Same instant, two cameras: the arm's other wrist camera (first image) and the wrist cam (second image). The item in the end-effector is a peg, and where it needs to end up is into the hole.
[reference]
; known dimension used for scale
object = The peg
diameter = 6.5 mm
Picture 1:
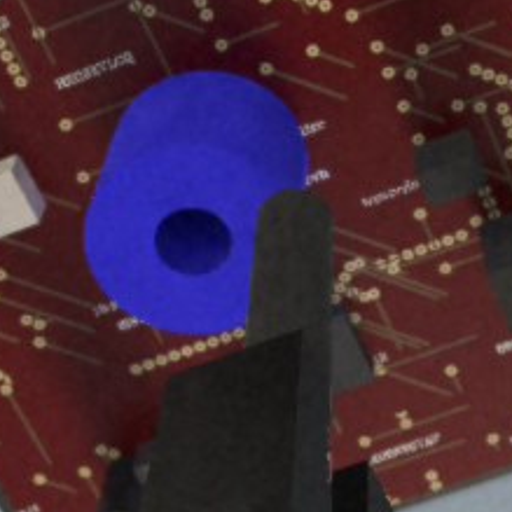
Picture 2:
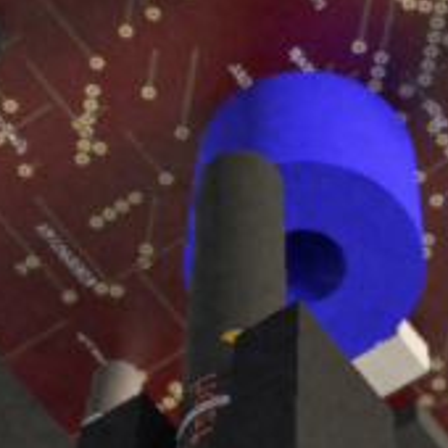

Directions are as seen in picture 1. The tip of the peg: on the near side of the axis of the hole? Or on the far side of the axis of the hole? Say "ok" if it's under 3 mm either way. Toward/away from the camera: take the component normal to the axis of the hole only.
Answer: near side

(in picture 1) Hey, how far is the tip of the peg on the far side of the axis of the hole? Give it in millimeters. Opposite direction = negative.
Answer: -4

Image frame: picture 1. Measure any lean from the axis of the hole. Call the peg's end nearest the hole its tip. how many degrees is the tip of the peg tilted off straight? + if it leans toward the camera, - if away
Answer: +2.1°

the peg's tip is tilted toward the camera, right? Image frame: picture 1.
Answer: yes
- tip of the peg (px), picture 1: (294,221)
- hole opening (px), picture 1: (193,241)
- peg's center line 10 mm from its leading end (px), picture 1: (290,294)
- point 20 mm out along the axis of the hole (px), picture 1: (163,391)
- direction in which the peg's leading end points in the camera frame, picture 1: [-0.01, -0.37, 0.93]
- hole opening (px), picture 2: (303,266)
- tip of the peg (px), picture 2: (239,187)
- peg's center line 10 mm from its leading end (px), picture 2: (238,263)
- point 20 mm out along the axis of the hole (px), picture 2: (300,445)
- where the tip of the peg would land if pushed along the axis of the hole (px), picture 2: (240,176)
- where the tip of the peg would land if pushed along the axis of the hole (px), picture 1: (295,211)

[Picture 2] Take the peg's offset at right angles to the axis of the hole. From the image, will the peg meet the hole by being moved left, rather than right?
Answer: No
